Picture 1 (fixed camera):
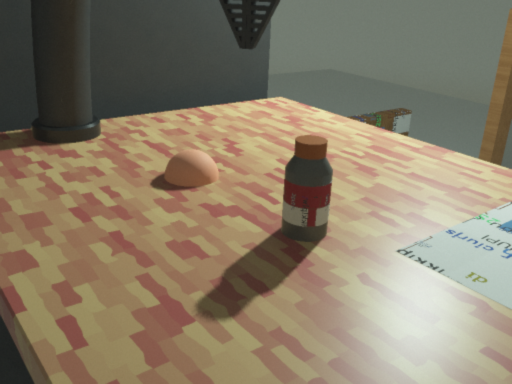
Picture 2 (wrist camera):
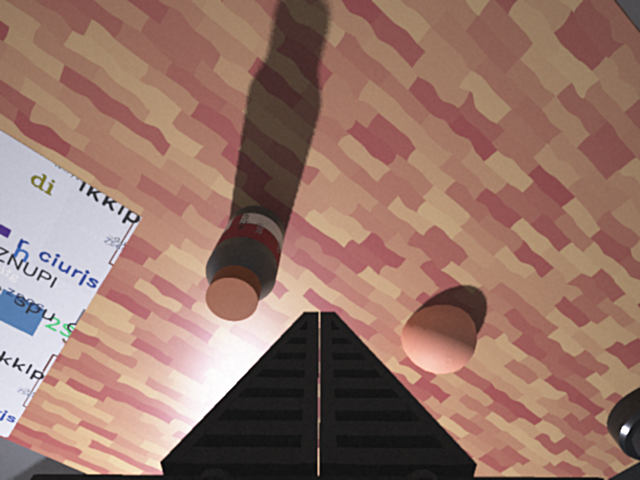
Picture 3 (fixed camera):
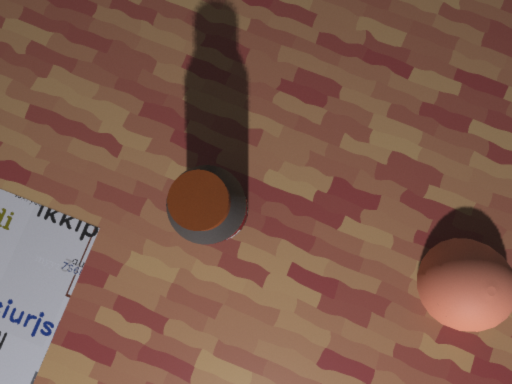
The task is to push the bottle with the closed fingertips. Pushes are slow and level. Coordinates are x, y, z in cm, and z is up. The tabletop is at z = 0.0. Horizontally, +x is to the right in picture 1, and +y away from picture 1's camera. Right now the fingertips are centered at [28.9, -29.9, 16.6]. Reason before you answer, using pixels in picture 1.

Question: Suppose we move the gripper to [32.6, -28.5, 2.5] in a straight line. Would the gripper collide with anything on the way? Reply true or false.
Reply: Path of the gripper's tip: [247, 48] to [284, 213]
Height above the table: 16.6 cm to 2.5 cm
After 12.4 cm, a finger hits the bottle at [295, 174].
Answer: true
